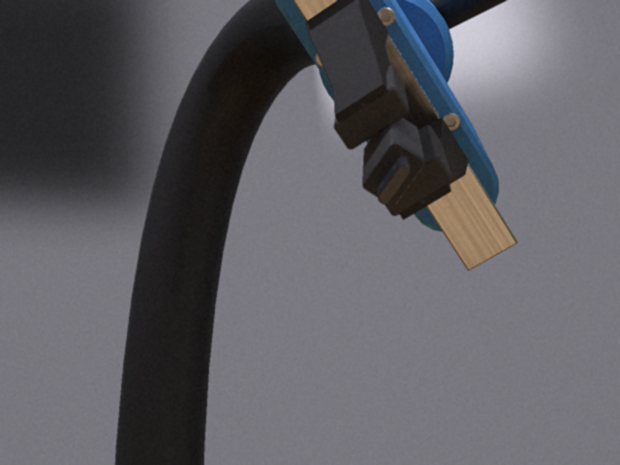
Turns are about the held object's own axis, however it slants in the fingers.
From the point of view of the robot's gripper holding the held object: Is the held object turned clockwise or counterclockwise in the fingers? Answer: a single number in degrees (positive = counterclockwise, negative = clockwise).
-23
